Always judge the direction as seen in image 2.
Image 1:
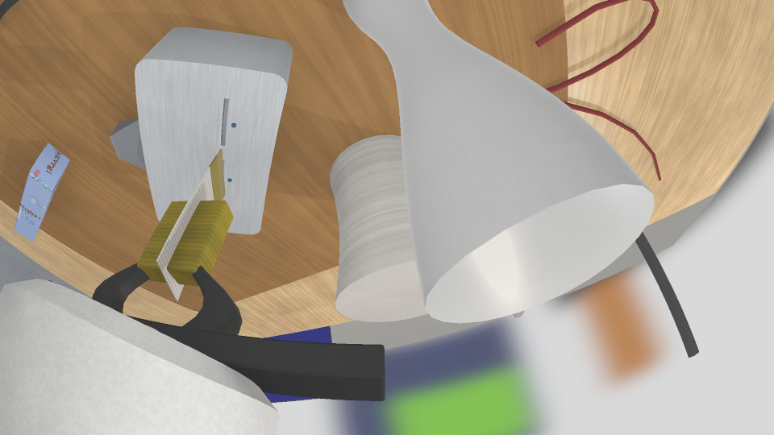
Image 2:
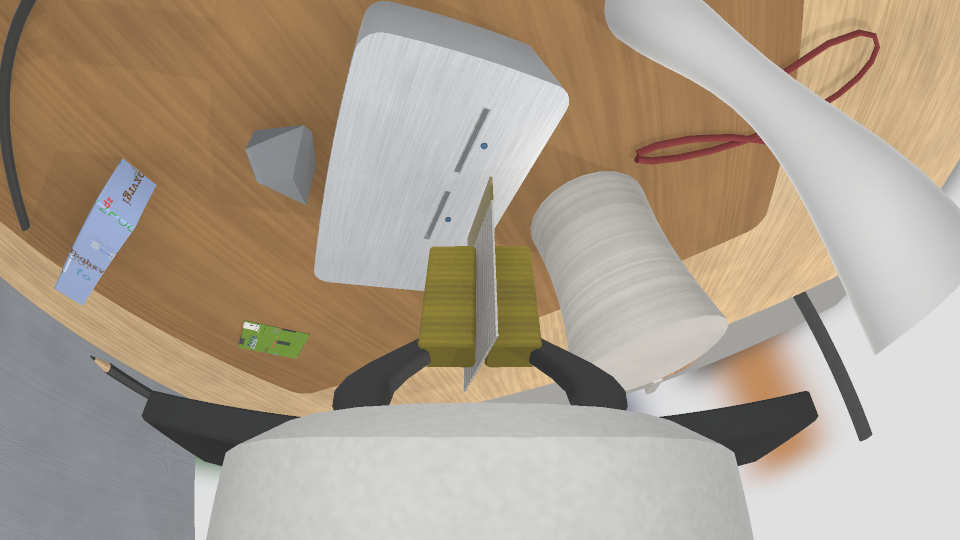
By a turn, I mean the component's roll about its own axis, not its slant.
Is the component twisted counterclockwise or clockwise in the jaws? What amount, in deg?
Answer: Clockwise, 16.3 deg

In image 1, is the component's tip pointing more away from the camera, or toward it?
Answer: Away
